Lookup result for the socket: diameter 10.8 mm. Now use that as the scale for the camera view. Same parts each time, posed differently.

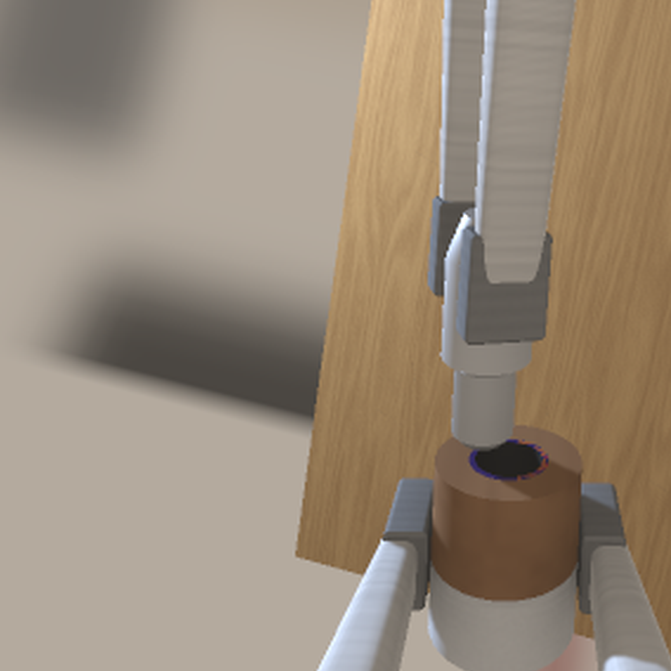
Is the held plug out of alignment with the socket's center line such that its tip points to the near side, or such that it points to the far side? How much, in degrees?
far side, 3°
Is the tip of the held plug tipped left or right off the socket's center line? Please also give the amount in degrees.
left, 1°
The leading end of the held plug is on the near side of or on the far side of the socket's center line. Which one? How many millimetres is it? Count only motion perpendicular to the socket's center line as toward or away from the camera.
far side, 3.3 mm

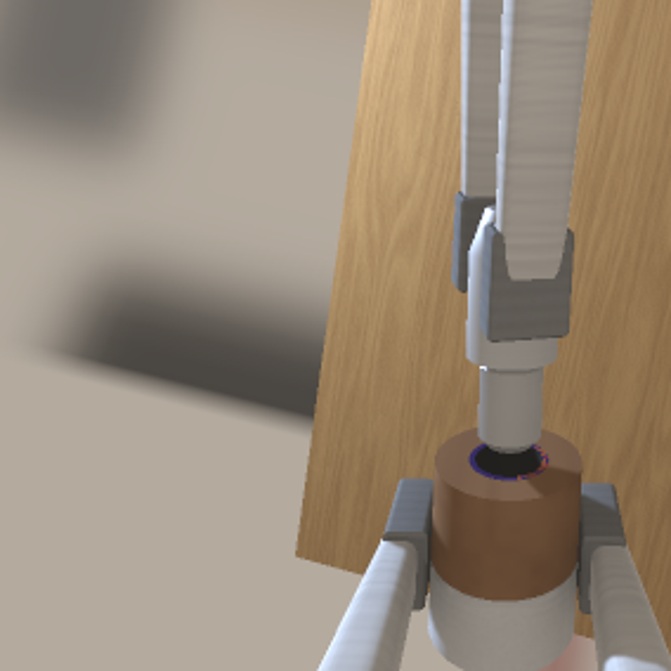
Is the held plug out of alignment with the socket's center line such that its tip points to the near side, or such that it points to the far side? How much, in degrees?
near side, 3°
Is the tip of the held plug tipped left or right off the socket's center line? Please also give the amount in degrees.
right, 1°
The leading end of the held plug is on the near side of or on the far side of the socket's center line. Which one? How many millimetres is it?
0.0 mm

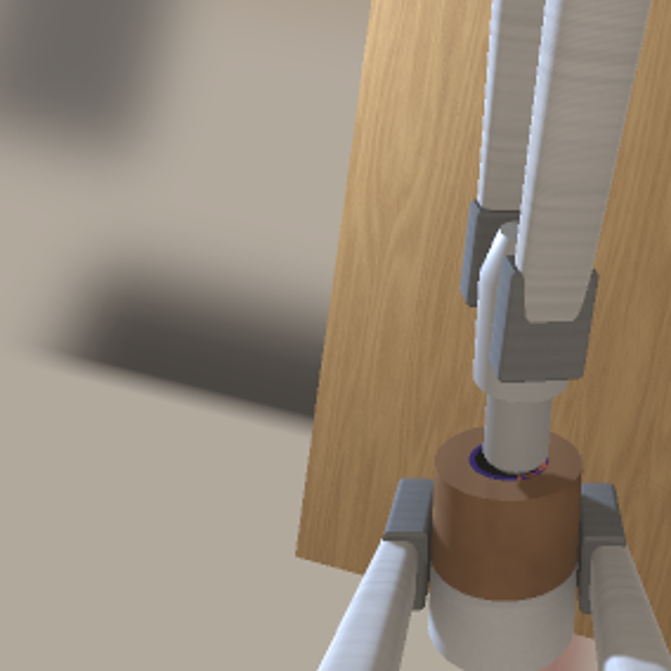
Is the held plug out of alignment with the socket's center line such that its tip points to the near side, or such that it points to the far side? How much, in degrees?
far side, 7°
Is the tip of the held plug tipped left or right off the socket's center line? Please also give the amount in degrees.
left, 1°
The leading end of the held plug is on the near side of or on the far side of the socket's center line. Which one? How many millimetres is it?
near side, 3.0 mm

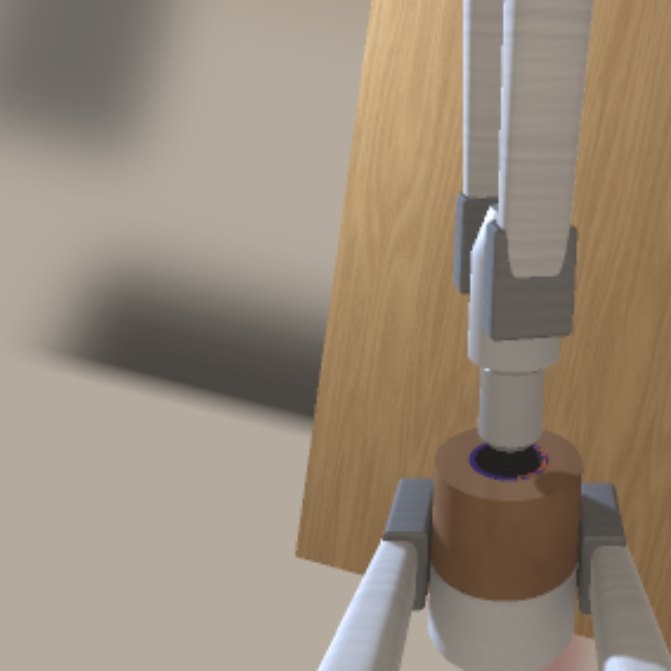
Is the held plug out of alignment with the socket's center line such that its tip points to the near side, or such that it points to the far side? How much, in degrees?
0°
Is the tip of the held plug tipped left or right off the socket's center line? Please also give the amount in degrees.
0°
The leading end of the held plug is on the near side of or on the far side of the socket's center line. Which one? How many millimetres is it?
0.0 mm

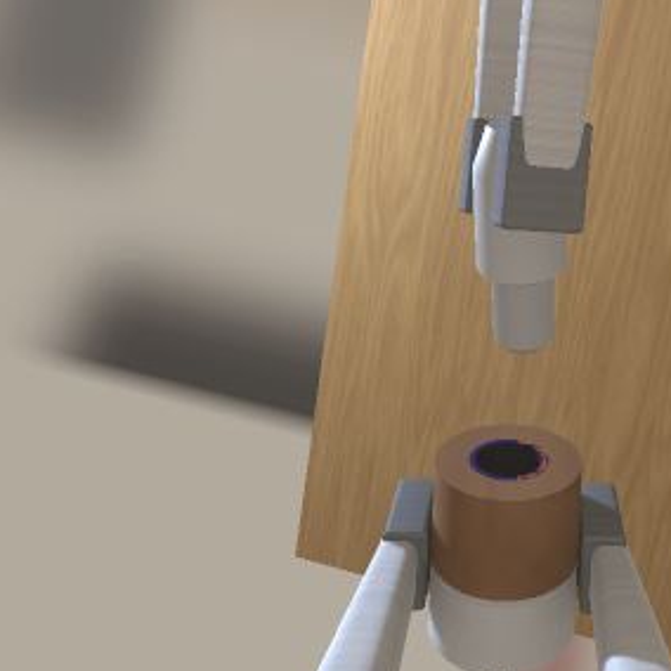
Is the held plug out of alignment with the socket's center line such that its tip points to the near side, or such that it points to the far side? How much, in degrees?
far side, 11°
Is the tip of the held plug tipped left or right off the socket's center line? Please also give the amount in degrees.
right, 4°
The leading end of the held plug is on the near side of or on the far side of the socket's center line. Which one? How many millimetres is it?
far side, 4.8 mm

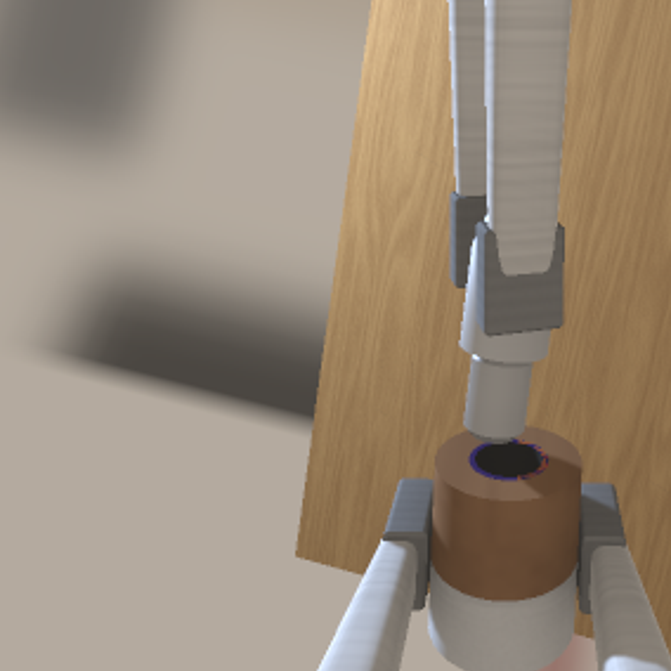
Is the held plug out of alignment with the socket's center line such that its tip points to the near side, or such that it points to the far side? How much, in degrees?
near side, 5°
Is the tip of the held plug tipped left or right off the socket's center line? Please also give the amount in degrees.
left, 5°
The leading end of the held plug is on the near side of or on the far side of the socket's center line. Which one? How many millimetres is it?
far side, 3.4 mm

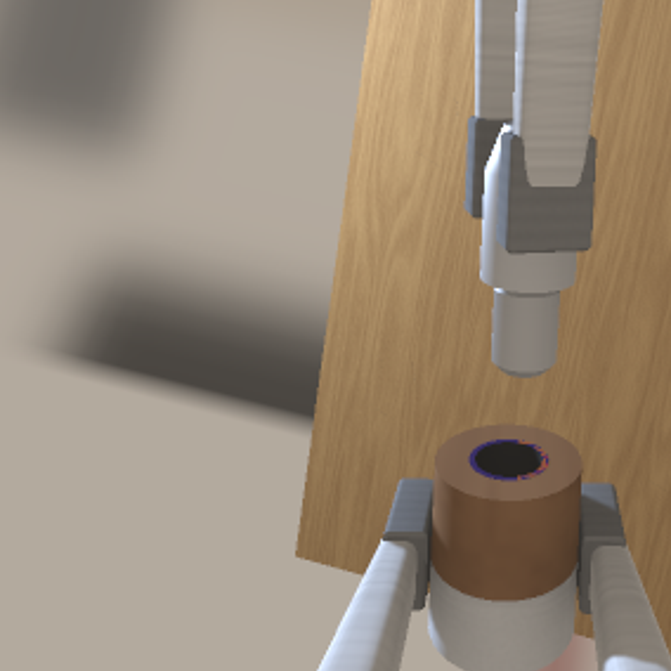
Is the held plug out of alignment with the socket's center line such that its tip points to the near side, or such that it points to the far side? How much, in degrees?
far side, 1°
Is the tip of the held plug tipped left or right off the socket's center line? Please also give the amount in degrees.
0°
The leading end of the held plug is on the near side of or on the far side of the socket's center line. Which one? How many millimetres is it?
near side, 4.2 mm

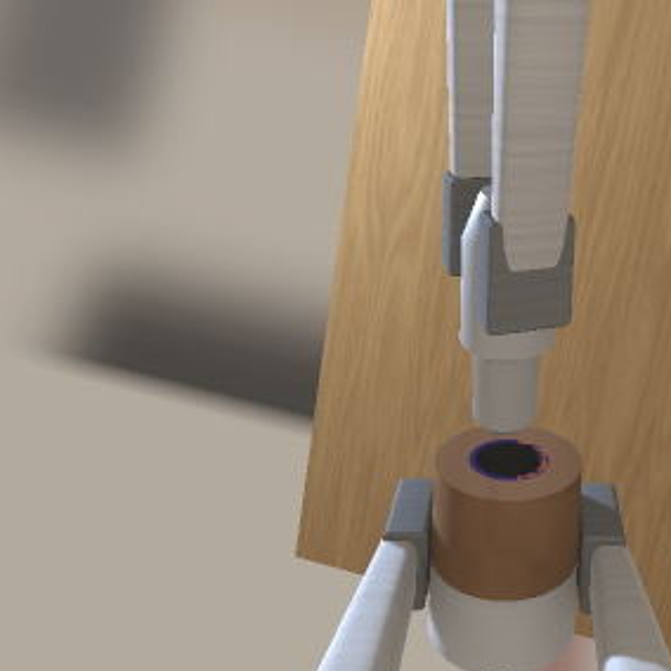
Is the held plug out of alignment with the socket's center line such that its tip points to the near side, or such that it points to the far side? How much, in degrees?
far side, 6°
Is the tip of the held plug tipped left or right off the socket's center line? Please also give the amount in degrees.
right, 1°
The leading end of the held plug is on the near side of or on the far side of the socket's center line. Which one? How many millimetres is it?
near side, 1.8 mm
